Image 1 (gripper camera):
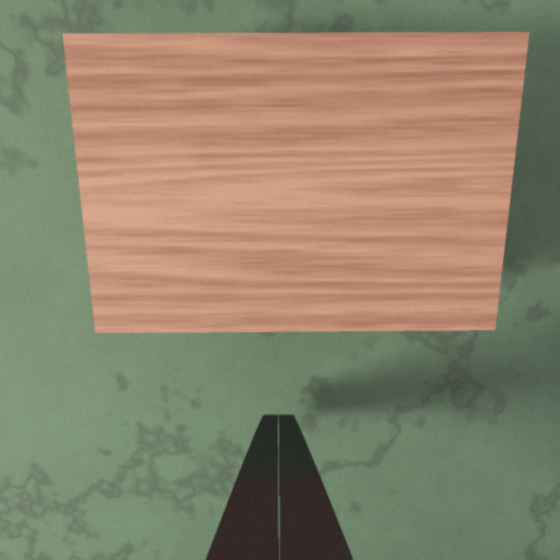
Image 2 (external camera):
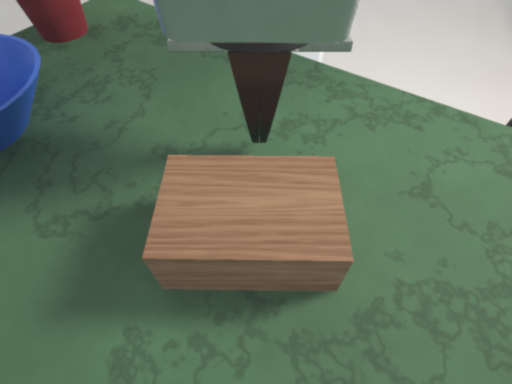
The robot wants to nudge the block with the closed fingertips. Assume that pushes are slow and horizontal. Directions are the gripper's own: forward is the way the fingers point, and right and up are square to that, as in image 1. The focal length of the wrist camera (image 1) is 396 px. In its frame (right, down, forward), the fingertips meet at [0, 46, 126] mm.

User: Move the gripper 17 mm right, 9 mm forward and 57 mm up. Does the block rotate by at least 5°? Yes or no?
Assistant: Yes

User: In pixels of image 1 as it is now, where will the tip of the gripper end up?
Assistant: [337, 245]
